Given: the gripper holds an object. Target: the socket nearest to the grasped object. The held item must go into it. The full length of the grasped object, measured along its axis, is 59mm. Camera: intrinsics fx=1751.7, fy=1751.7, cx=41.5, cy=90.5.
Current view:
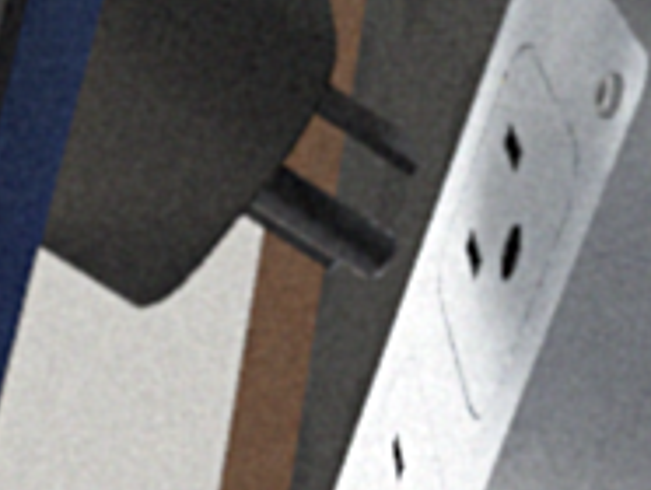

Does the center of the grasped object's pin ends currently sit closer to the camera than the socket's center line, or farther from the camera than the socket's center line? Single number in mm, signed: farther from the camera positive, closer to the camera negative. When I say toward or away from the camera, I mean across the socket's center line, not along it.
-8.1
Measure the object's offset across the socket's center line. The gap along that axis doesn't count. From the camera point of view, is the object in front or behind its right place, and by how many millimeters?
In front, 8.1 mm
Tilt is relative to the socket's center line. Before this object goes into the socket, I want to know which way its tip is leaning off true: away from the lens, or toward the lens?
Away from the lens
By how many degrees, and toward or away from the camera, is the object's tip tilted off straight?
8 degrees, away from the camera.
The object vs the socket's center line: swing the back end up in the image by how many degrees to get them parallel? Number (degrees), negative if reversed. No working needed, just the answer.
-19
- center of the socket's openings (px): (500, 224)
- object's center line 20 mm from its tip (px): (208, 119)
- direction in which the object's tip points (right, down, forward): [0.83, 0.54, 0.14]
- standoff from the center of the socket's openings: 13.7 mm
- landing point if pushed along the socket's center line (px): (517, 263)
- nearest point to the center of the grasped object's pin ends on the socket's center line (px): (368, 193)
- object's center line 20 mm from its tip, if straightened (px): (176, 183)
